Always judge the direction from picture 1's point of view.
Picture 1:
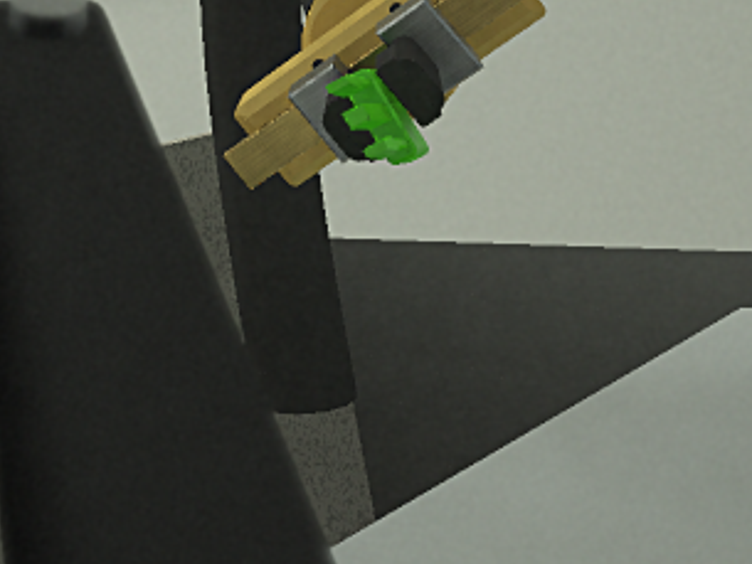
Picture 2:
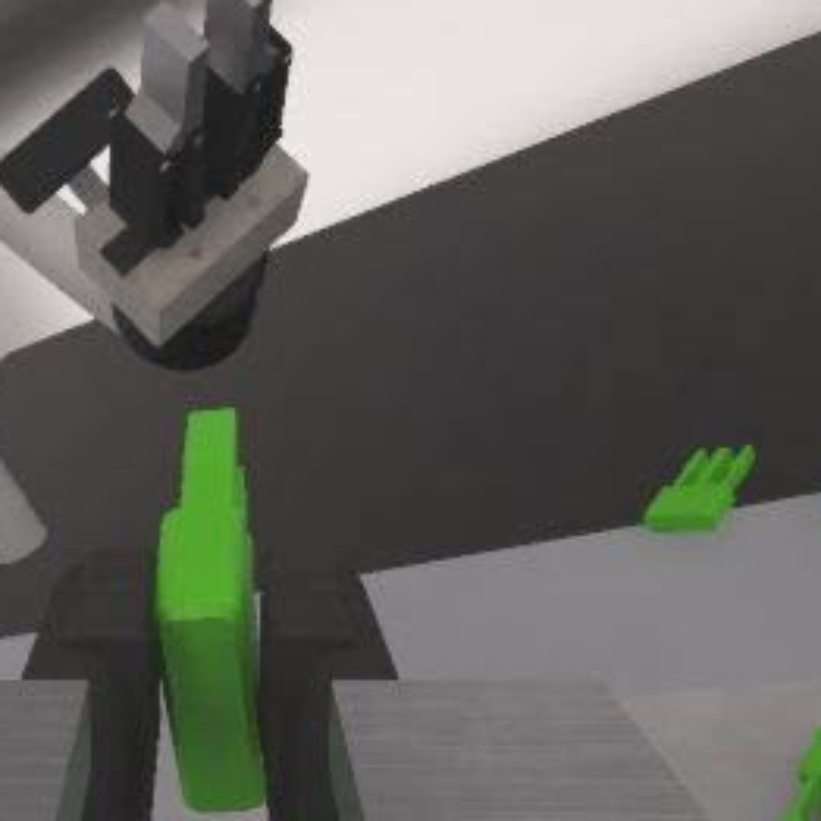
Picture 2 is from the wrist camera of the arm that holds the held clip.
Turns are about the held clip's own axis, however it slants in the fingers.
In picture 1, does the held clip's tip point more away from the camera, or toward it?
Toward

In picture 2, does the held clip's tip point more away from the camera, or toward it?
Away

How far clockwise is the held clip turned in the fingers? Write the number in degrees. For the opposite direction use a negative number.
+7
